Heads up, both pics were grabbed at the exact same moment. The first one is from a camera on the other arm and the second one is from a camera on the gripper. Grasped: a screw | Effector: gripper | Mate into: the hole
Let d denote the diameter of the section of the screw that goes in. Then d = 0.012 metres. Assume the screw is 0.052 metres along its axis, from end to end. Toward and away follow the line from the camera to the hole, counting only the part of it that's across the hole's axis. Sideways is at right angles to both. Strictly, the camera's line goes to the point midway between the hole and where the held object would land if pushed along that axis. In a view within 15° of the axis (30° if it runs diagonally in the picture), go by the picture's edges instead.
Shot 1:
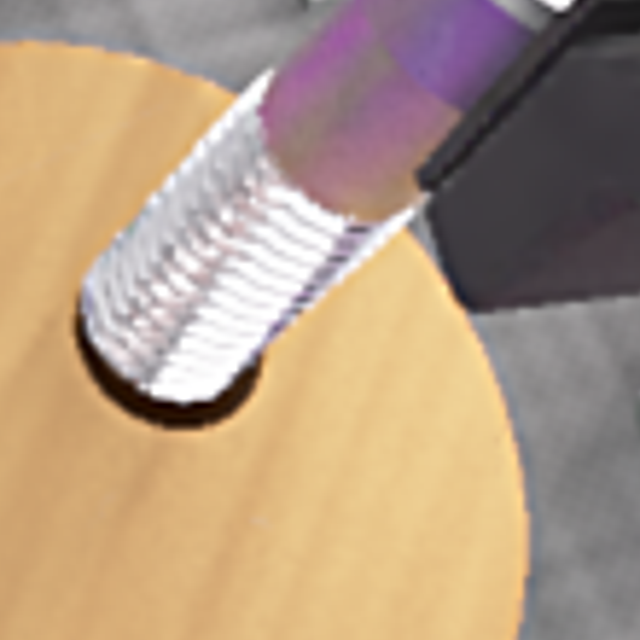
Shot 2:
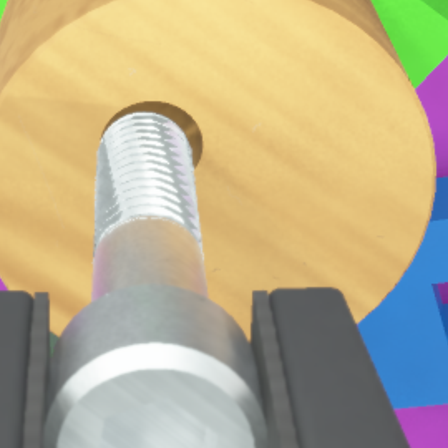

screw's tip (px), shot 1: (163, 319)
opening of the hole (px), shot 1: (169, 337)
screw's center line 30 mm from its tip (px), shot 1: (385, 96)
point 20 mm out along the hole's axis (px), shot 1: (279, 204)
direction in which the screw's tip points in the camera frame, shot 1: [-0.36, 0.51, 0.78]
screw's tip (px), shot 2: (144, 153)
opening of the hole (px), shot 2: (151, 146)
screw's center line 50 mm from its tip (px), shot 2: (155, 435)
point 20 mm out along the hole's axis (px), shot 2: (159, 250)
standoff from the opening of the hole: 0.8 mm
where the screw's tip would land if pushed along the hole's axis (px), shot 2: (143, 149)
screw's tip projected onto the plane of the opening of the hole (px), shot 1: (159, 324)
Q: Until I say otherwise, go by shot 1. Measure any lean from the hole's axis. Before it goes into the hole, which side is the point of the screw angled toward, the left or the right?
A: It's angled toward the left.
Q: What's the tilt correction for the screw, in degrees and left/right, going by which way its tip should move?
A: 3° right
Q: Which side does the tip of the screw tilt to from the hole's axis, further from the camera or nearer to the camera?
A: nearer
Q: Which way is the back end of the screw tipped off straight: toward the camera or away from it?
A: The back end is tipped away from the camera.
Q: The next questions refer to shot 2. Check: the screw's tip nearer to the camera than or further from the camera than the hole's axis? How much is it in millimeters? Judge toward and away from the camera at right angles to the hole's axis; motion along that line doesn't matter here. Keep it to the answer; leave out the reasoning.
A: further, 0.4 mm
